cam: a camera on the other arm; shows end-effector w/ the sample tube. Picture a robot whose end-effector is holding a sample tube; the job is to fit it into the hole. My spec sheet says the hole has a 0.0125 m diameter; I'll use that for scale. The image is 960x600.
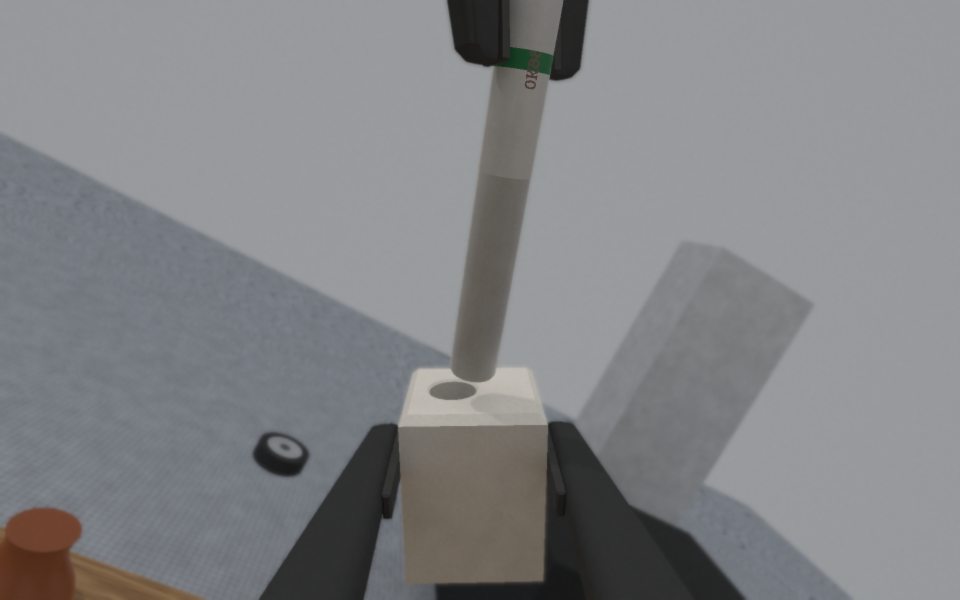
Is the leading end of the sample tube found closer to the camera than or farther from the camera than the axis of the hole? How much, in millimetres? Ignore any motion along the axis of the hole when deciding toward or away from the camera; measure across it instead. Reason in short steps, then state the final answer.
Tip at (472, 371), hole at (452, 388)
Gap along the axis ≈ 7.6 mm
Pushed straight in, it lands at (472, 399)
Its miss has a component of 11.1 px closer to the camera
Scale that way ≈ 1.64 px/mm
Offset = 11.1 / 1.64 = 6.8 mm
Answer: 6.8 mm closer

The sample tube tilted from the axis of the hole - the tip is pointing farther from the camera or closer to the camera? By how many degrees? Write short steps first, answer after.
If it were straight, the sample tube would be seen about 68° from end-on
It's seen about 62° from end-on
Its back end leans 68 - 62 = 6° closer to the camera, so its tip points farther from the camera
Answer: 6 degrees farther
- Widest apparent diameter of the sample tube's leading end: 42 px
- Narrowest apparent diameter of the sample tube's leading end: 20 px
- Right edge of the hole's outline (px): (476, 388)
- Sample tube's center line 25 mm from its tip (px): (487, 277)
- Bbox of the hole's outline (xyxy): [429, 379, 476, 399]
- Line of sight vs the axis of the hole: 66 degrees
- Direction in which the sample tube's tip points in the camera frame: [-0.15, 0.93, 0.35]
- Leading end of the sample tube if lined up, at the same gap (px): (452, 362)
